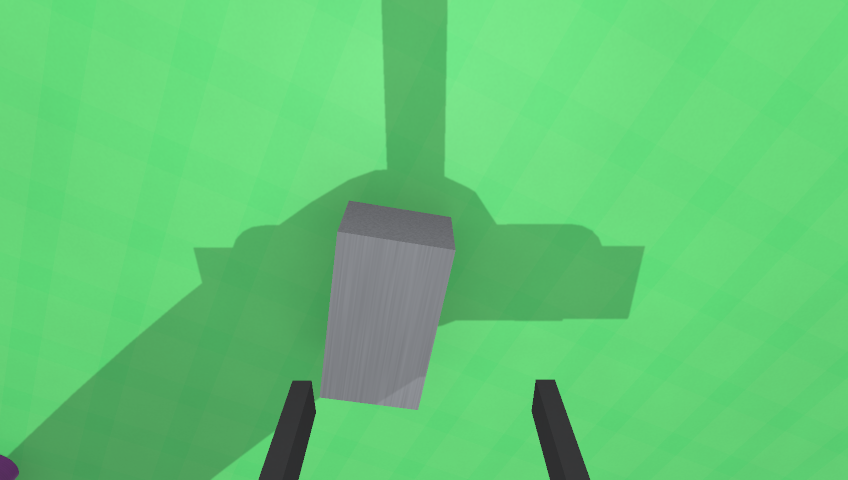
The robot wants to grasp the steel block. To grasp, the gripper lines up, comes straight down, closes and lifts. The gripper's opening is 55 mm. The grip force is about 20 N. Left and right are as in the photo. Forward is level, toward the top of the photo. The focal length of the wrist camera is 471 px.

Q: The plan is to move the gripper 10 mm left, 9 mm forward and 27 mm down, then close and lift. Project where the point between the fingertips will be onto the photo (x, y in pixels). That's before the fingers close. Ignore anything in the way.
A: [389, 303]

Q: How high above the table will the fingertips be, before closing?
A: 8 mm

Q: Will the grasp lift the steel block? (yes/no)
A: yes

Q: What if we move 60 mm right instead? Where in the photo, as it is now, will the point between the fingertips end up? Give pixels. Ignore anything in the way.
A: [659, 392]

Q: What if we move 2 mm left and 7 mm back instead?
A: [414, 413]

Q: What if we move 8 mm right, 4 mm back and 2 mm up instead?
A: [454, 408]
